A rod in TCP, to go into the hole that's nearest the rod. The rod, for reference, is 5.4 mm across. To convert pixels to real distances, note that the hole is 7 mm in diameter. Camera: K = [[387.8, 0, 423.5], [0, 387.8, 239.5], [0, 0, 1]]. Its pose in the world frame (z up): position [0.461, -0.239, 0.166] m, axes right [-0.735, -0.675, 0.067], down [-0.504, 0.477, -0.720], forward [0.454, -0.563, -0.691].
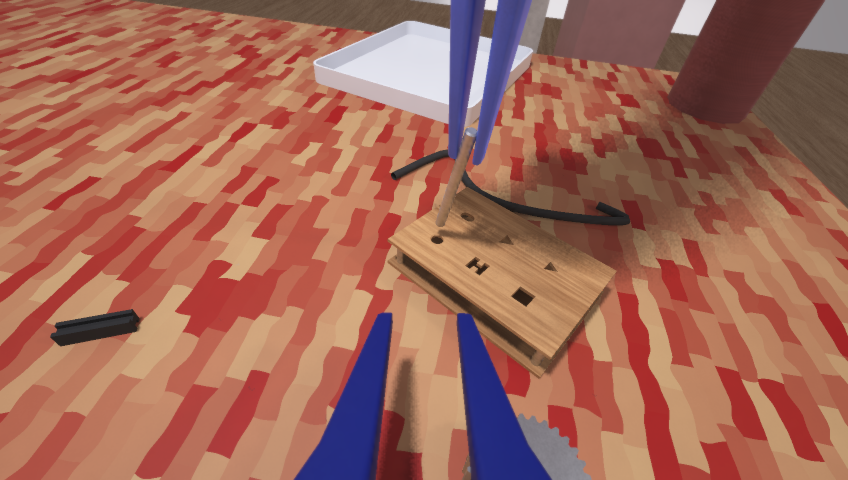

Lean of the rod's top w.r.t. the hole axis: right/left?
Right
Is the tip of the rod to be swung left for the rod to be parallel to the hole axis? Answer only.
No
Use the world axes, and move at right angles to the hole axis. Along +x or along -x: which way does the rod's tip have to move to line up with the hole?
-x
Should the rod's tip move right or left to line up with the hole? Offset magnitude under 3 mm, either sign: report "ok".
ok
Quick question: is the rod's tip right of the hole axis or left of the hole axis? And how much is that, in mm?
0.3 mm right
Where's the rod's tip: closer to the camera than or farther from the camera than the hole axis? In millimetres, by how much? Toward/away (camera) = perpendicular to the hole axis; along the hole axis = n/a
3.9 mm farther
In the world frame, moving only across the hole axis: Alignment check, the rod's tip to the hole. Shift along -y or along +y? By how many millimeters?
3.4 mm +y
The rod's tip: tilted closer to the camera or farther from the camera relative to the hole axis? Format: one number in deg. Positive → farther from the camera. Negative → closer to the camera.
+14
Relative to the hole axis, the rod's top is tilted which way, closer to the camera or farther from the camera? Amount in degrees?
14 degrees closer
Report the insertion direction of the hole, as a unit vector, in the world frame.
[0.00, 0.00, -1.00]
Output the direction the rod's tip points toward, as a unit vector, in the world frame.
[0.23, -0.12, -0.97]
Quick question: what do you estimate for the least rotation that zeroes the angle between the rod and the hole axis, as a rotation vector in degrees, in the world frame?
[7, 14, 0]
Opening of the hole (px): (437, 238)
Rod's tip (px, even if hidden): (439, 223)
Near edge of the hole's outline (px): (436, 243)
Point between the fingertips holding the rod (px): (465, 158)
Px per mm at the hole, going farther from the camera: 1.2
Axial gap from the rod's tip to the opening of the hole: 7.8 mm
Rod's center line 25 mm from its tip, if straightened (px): (444, 186)
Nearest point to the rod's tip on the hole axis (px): (438, 228)
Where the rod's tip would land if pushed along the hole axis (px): (438, 234)
